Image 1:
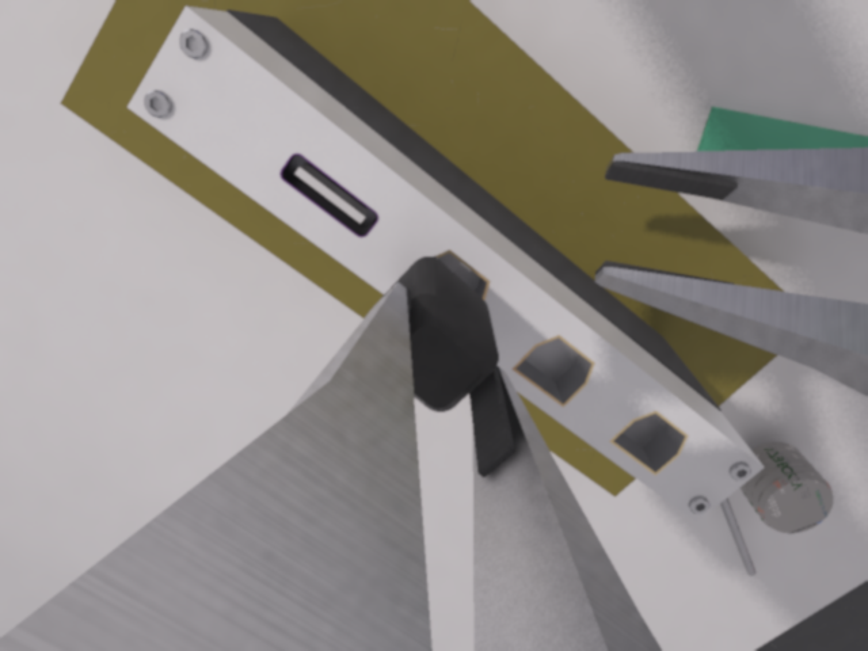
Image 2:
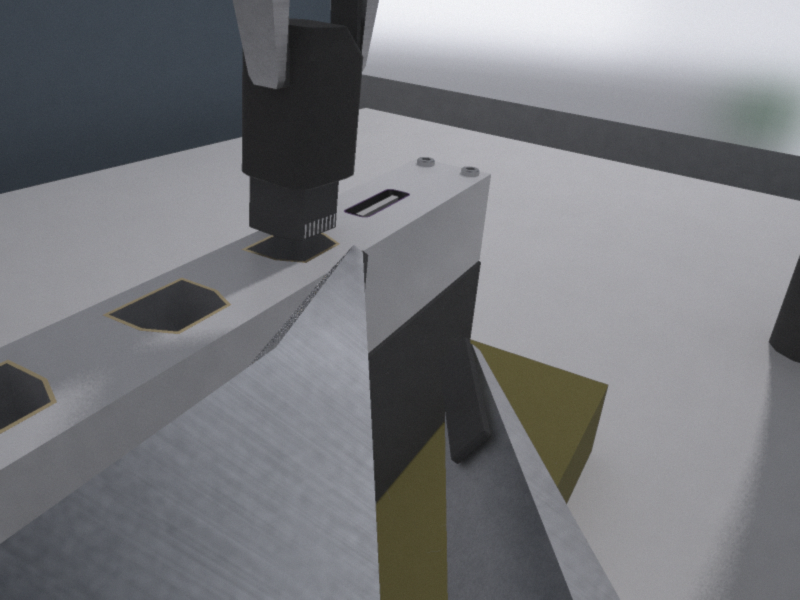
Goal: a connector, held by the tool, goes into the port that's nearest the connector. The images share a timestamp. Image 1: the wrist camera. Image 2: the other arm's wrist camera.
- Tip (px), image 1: [434, 290]
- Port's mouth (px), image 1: [450, 288]
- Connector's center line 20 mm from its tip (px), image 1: [434, 318]
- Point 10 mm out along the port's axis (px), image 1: [451, 302]
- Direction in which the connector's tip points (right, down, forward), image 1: [0.00, -0.37, 0.93]
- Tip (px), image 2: [296, 226]
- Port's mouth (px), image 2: [295, 244]
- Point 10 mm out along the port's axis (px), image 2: [295, 205]
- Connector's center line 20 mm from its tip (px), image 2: [300, 146]
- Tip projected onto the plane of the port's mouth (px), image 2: [296, 237]
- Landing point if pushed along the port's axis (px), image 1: [434, 286]
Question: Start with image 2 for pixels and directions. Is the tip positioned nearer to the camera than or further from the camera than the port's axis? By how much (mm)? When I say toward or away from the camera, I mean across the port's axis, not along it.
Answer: 4.4 mm further
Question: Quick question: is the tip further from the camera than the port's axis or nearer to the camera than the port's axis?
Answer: Further
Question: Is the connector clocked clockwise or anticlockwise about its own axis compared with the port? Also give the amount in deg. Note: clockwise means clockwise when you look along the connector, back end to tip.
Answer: 4° clockwise
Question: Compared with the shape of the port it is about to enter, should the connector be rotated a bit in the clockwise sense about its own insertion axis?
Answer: No
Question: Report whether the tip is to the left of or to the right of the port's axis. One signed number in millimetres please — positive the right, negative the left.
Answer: 0.2
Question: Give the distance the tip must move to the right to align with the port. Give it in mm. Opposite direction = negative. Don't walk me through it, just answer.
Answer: -0.2
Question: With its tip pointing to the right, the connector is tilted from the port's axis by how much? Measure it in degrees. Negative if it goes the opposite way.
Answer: -2
